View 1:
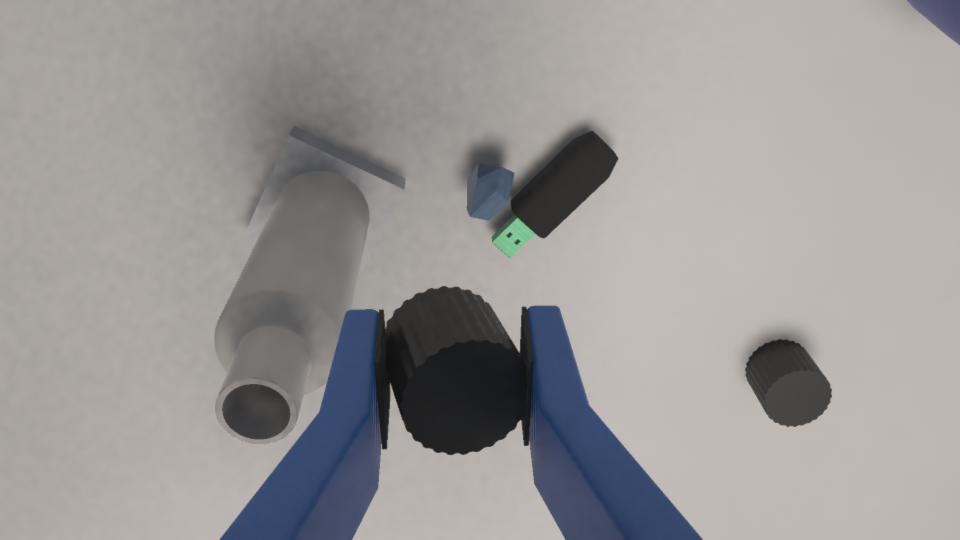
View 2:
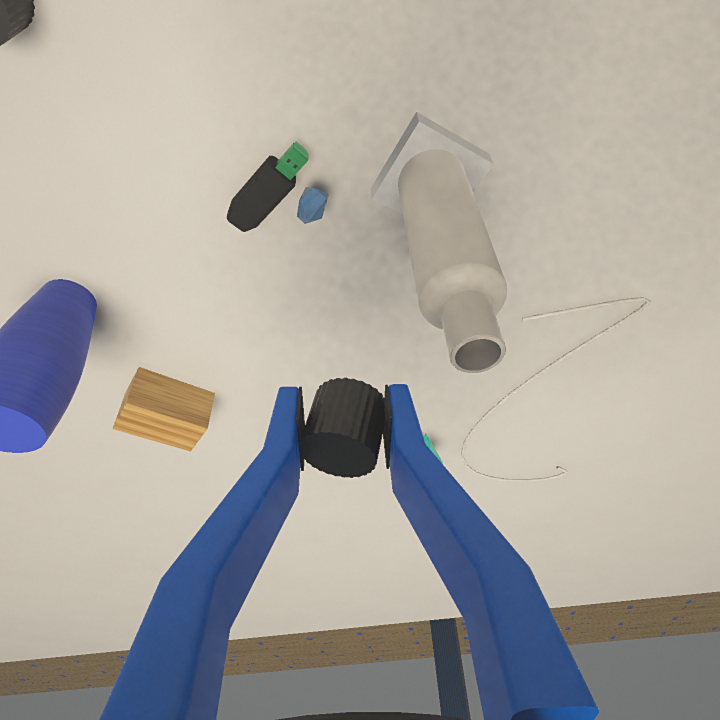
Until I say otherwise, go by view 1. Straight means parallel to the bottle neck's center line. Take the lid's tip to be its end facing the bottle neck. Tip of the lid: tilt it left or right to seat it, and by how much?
Right by 13°
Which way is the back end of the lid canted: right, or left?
It's canted right.
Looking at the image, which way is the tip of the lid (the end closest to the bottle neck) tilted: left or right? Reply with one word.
left
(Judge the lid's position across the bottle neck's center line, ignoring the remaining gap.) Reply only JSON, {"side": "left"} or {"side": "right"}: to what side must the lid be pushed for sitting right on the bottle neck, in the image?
{"side": "left"}
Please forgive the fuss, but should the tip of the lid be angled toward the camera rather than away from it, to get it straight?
Yes
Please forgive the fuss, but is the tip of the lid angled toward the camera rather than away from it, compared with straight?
No
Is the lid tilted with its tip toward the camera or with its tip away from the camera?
It's tilted 3° with its tip away from the camera.
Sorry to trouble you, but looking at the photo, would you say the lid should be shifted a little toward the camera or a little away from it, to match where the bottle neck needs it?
away
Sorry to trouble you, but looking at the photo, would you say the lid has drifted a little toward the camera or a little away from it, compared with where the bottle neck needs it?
toward
